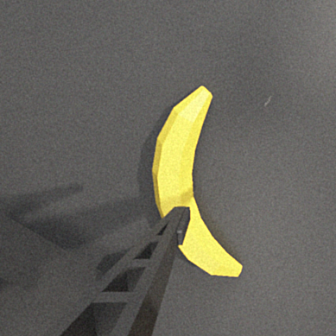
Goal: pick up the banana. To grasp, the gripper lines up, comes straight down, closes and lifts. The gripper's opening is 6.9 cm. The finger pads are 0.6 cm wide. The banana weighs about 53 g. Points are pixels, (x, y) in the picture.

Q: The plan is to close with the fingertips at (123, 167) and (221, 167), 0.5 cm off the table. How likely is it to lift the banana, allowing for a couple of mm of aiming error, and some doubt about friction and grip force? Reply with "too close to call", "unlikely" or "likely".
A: likely
